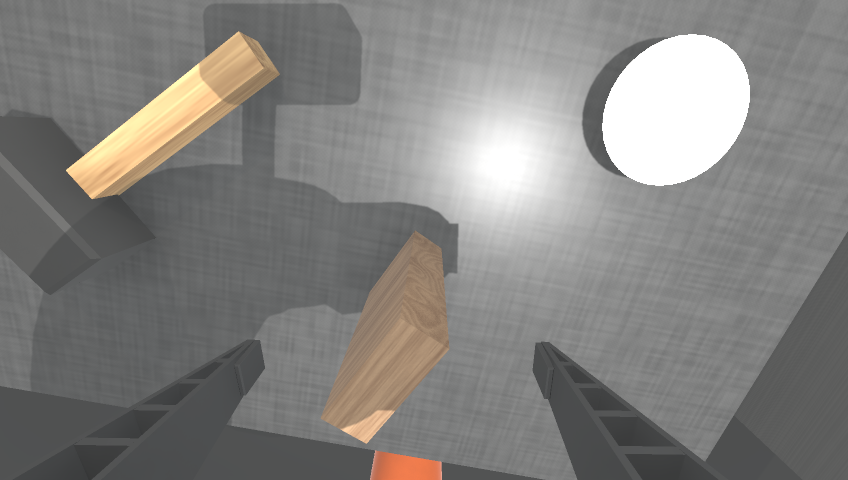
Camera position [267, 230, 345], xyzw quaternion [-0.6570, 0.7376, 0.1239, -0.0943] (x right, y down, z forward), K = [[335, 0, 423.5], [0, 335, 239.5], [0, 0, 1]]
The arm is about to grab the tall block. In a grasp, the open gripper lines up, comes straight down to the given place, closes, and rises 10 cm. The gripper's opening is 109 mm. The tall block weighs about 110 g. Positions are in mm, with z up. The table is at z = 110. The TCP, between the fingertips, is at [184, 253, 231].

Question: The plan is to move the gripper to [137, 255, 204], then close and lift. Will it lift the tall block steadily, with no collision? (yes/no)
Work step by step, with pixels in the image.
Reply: Open fingertips: [308, 396] and [516, 399]
Their height above the table: 94 mm
Way in: clear.
The fingers overlap it by 27 mm from their tips.
They only catch its edge, so the first finger pushes it aside.
Answer: no
